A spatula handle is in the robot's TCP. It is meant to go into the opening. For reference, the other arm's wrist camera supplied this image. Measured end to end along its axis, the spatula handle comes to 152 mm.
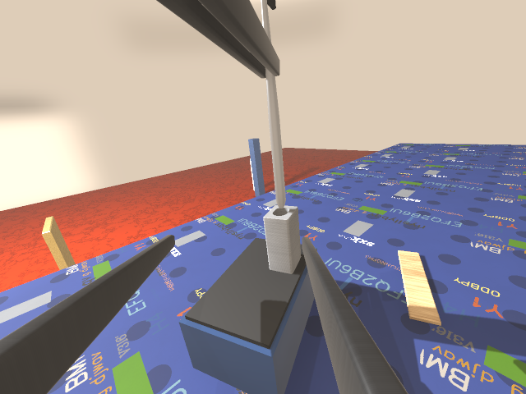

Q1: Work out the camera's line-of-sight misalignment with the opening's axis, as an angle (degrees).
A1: 66°
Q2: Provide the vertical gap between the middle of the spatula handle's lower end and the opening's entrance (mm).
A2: 2.8 mm
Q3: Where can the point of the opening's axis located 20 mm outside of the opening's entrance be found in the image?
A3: (278, 182)
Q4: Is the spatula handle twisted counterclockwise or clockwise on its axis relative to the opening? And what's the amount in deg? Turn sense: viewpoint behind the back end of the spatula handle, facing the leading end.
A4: Unclear from this view: probably between 21° clockwise and 14° counterclockwise. I'd look again from closer, or from another side.
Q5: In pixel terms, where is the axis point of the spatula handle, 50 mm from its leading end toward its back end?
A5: (275, 129)
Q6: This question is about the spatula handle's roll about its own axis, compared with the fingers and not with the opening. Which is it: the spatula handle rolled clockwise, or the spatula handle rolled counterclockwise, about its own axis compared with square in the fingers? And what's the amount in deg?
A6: Unclear from this view: somewhere between 30° clockwise and 5° counterclockwise. A closer look or another angle would help.
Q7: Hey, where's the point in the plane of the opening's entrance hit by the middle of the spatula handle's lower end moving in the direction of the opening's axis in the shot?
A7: (282, 210)
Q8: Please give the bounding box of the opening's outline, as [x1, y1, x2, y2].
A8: [272, 207, 289, 215]
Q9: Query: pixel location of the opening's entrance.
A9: (281, 211)
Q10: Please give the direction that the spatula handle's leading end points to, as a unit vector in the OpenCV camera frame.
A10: [0.09, 0.93, 0.35]
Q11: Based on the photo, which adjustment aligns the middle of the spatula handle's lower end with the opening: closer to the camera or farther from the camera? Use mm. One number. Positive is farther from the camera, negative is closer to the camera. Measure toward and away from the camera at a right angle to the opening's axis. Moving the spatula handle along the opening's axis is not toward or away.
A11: -1.4
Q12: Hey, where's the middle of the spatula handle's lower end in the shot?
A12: (281, 206)
